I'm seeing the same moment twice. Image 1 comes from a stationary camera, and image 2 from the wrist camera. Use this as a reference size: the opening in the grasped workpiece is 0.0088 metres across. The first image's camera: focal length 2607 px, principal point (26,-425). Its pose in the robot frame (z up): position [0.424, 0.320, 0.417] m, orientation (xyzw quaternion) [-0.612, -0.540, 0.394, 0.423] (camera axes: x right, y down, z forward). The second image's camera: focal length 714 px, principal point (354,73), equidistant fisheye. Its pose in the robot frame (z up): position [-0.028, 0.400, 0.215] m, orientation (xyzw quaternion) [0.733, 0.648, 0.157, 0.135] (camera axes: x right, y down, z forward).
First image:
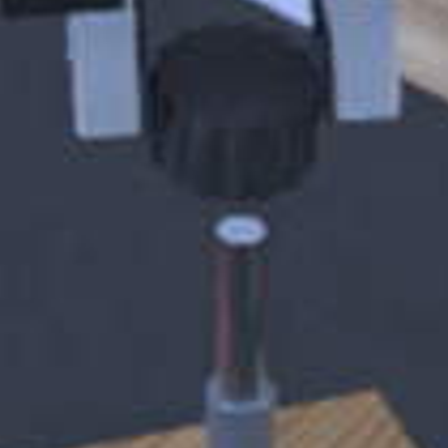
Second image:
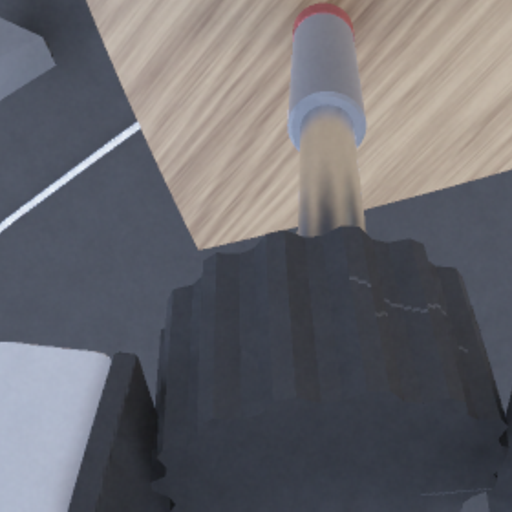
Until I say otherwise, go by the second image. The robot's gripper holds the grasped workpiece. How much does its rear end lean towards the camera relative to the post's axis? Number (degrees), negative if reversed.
-8
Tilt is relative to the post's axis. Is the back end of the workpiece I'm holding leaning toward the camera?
No.
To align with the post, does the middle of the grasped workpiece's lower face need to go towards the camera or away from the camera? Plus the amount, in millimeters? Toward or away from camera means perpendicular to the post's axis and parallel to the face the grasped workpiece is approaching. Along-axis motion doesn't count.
away, 3.3 mm
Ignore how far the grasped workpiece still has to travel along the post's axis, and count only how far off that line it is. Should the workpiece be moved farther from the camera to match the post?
Yes
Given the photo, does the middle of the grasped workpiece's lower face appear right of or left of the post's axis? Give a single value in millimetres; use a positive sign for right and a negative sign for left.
-1.8
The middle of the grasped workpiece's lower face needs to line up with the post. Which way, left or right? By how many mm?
right, 1.8 mm
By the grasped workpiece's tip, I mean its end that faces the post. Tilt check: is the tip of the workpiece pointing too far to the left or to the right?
left
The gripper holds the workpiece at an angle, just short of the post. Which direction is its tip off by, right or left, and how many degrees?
Left, 4 degrees
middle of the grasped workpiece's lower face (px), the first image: (229,147)
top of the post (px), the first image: (241,230)
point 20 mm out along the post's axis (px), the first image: (241,133)
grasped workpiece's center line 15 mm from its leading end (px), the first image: (236,81)
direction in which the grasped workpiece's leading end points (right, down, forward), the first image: [-0.04, 0.88, 0.46]
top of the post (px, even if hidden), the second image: (333,264)
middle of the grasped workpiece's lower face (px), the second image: (318,336)
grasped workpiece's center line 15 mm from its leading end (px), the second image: (334,471)
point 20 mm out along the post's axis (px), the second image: (340,393)
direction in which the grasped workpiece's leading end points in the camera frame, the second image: [-0.12, -0.53, 0.84]
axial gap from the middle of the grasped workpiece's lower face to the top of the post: 15.2 mm
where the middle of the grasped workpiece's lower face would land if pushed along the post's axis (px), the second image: (316,243)
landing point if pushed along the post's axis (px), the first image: (229,220)
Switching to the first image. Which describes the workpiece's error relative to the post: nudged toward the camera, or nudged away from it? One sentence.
It's nudged away from the camera.
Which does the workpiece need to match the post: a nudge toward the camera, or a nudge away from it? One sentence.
It needs a nudge toward the camera.
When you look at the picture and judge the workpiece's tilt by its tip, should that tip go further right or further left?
The tip should go further right.
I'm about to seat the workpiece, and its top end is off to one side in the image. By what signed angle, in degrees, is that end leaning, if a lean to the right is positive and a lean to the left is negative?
4°
